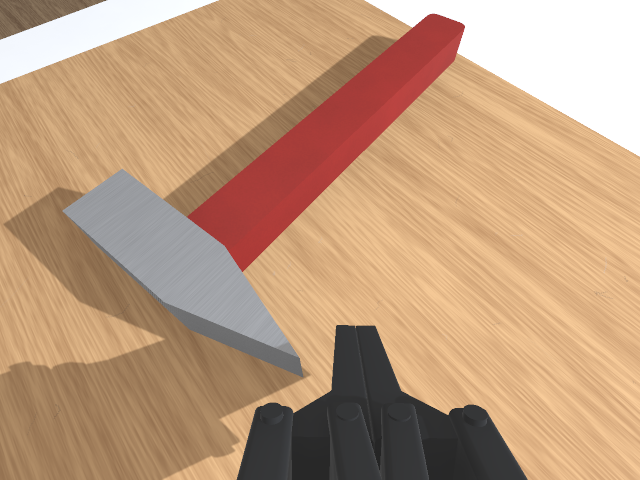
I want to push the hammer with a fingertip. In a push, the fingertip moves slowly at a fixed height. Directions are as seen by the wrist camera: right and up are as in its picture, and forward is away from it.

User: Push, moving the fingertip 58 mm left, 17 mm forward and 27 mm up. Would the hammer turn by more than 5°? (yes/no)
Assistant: yes

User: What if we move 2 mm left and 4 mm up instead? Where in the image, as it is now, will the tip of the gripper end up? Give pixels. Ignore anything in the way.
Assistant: (349, 340)
